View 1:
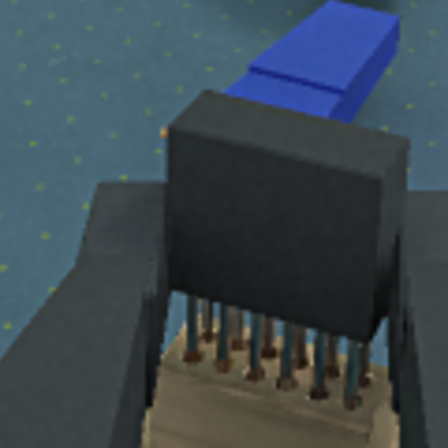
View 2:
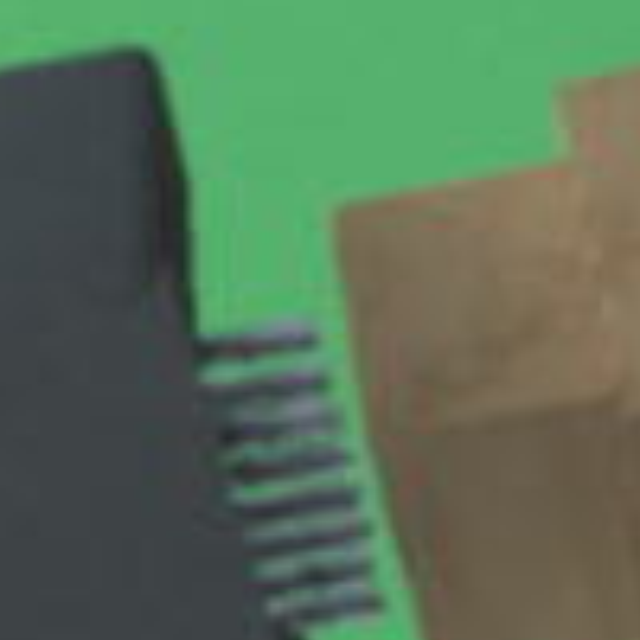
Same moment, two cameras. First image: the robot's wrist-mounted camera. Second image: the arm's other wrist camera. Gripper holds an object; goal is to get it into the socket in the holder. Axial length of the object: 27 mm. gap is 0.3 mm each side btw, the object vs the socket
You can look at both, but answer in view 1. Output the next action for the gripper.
It's lined up and straight, so push it straight in.

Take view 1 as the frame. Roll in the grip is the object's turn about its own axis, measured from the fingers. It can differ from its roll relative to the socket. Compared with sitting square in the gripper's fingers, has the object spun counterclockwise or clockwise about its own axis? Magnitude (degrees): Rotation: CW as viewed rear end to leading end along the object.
Clockwise, 21.3°
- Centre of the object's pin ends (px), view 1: (277, 359)
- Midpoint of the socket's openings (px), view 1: (277, 367)
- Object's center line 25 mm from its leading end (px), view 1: (288, 150)
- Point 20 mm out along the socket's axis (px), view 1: (286, 204)
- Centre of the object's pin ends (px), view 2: (353, 474)
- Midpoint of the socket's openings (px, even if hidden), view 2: (383, 465)
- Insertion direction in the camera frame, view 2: [0.98, -0.20, -0.07]
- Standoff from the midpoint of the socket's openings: 1 mm
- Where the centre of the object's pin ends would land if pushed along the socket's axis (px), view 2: (384, 469)
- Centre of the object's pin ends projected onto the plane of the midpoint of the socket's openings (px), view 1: (276, 368)

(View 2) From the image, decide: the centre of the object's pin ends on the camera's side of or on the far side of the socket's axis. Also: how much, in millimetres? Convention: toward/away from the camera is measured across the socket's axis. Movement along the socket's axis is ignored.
0 mm
